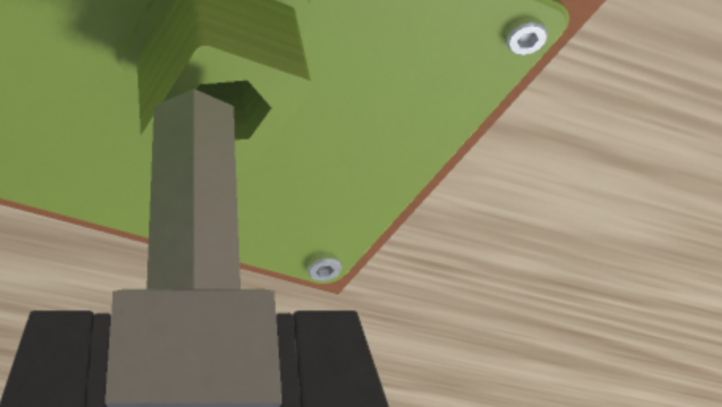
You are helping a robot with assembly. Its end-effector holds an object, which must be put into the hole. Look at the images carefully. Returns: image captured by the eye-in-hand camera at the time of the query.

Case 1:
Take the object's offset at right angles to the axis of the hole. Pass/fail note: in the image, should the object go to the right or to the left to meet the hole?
To the right
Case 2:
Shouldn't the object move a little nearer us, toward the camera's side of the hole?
No
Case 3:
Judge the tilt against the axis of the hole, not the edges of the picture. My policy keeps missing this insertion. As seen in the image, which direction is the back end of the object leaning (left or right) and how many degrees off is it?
Left, 4 degrees
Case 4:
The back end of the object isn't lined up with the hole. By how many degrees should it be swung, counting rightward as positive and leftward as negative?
+4°
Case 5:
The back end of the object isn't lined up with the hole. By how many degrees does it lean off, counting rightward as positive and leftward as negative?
-4°
